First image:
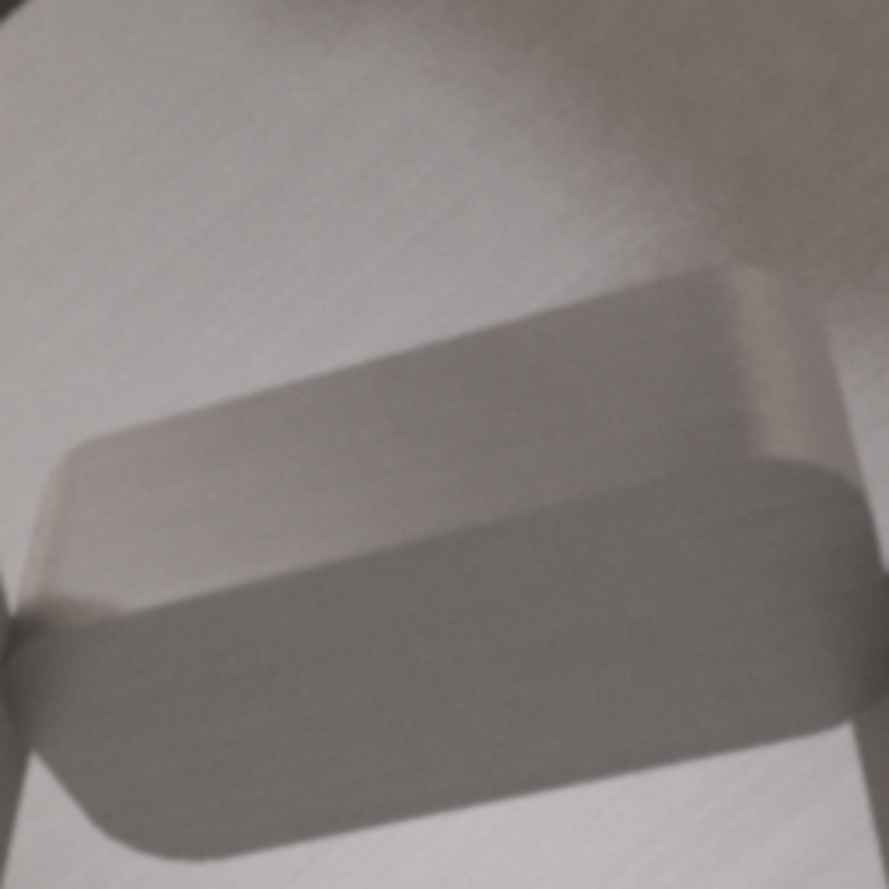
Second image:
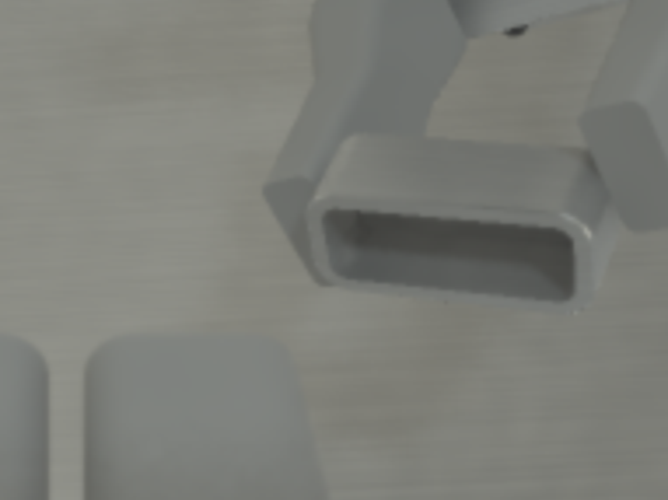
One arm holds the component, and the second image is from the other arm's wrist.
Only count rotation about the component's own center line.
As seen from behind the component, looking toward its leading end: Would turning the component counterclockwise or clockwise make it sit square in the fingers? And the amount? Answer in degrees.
clockwise, 19°
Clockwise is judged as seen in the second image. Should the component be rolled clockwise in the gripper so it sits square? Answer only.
no
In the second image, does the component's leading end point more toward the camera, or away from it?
toward
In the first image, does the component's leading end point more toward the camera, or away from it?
away
